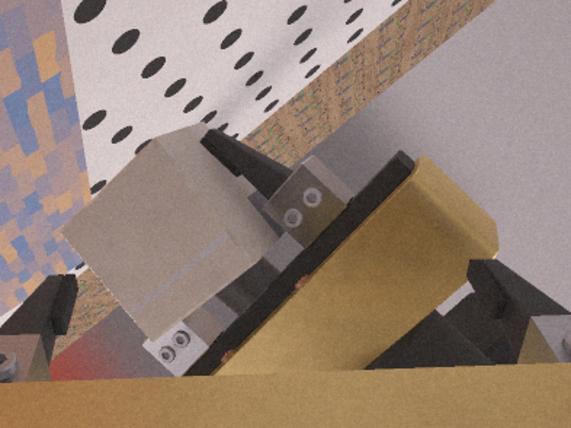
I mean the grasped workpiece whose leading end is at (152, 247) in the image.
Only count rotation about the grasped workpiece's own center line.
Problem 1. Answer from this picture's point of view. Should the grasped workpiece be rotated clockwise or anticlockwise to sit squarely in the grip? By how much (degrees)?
Anticlockwise, 9 degrees
